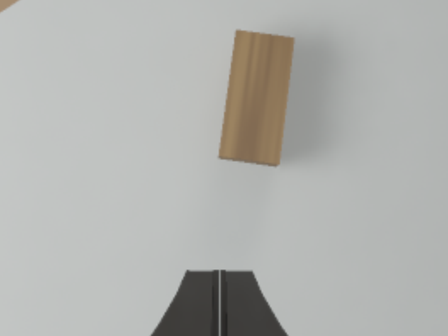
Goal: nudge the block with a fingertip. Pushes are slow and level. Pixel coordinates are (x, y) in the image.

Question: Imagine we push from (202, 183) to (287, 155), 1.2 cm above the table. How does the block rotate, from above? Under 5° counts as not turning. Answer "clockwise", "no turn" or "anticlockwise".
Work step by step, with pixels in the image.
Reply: In the image, it goes mostly right.
The center of mass is at (256, 99).
The push's line passes below the center of mass.
Pushing right, below the center of mass, turns it counterclockwise.
Answer: anticlockwise
